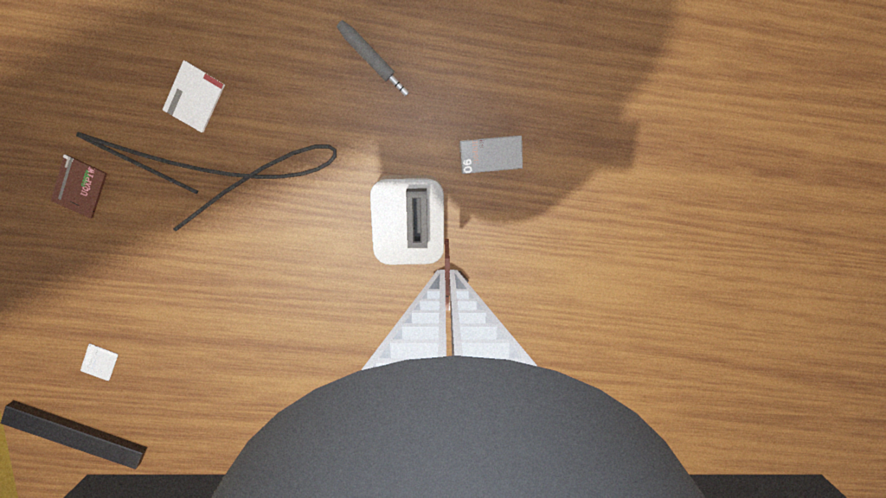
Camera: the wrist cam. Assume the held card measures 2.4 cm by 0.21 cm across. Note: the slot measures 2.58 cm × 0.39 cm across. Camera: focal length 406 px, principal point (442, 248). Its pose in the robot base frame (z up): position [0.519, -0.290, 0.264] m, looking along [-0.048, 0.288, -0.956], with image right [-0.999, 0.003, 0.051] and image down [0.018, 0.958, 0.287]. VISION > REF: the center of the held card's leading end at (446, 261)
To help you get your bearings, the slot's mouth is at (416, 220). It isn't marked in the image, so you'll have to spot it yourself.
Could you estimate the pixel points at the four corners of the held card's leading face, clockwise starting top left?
(444, 238), (448, 238), (448, 283), (444, 283)
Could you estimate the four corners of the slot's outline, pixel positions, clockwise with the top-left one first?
(413, 198), (419, 198), (420, 241), (414, 241)
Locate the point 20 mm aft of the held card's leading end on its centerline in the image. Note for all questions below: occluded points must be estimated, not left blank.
(446, 275)
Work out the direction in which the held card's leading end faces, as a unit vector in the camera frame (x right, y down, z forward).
[0.00, -0.29, 0.96]
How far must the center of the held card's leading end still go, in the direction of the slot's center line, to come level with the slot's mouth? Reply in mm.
Hard to tell when looking along the axis: probably 32 to 56 mm. A look from the side would help.
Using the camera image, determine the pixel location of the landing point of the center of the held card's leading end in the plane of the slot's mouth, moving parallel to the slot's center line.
(442, 241)
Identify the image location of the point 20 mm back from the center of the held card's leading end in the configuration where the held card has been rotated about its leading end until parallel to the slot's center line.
(449, 275)
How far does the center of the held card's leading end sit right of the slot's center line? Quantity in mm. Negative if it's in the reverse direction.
15.1
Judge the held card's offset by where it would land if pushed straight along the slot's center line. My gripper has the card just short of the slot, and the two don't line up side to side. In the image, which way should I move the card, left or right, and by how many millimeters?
Left, 15.1 mm
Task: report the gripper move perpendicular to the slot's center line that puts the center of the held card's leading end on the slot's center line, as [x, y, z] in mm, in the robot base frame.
[15.1, -12.7, 0.0]
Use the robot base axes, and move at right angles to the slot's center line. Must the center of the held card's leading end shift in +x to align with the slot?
yes
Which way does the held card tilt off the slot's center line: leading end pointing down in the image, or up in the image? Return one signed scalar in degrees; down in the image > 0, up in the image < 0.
0
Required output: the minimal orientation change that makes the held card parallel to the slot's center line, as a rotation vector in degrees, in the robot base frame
[0, -3, 0]
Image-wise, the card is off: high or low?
Low
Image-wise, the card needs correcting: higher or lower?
Higher
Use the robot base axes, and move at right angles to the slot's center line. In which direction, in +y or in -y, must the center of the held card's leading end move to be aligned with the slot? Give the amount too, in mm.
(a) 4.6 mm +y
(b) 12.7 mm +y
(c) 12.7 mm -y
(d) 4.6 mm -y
c
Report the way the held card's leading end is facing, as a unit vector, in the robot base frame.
[-0.05, 0.00, -1.00]
